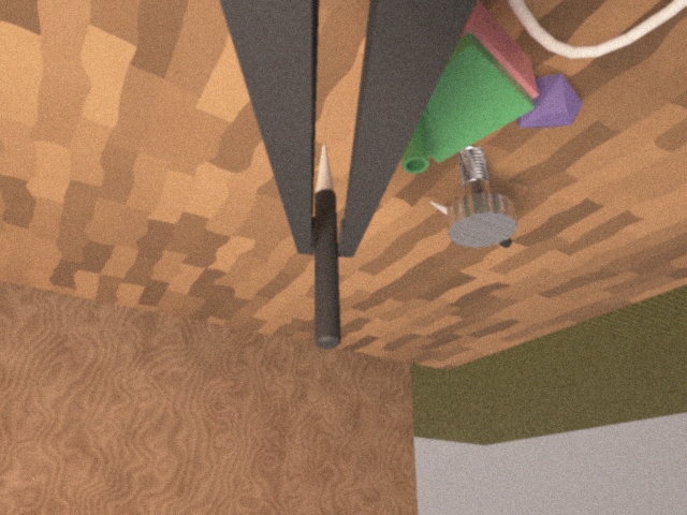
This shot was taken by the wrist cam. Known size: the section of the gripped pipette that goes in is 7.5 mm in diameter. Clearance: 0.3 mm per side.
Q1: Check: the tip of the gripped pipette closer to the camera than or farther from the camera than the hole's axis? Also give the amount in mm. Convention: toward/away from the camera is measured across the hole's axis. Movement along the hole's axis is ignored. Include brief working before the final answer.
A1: Tip at (324, 146), hole at (415, 165)
Gap along the axis ≈ 1.2 mm
Pushed straight in, it lands at (324, 144)
Its miss has a component of 24.3 px closer to the camera
Scale that way ≈ 1.53 px/mm
Offset = 24.3 / 1.53 = 15.9 mm
Answer: Closer, 15.9 mm
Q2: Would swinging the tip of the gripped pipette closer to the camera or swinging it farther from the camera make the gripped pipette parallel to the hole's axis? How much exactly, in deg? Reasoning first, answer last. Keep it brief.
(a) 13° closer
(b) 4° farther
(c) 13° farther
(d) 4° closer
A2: If it were straight, the gripped pipette would be seen about 49° from end-on
It's seen about 45° from end-on
Its tail end leans 49 - 45 = 4° closer to the camera, so its tip points farther from the camera
Answer: d
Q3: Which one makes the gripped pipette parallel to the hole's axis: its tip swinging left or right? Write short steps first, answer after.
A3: Tip at (324, 146)
50 mm back along its center line: (326, 245)
If it were straight, that would be at (320, 249)
The difference has a component of 7.0 px right
At about 2.7 px/mm, that's 7.0 / 2.7 = 2.6 mm
Its tail end leans asin(2.6 / 50) = 3° that way, so its tip points left
Answer: Right
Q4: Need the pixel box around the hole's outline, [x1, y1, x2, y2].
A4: [406, 159, 424, 171]
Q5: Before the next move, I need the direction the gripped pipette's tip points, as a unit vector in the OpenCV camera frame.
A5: [-0.02, -0.84, 0.54]
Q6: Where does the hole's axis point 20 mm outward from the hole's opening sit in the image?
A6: (418, 202)
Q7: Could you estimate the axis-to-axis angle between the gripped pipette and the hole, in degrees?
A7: 5°
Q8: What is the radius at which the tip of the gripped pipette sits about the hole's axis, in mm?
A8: 42.2 mm
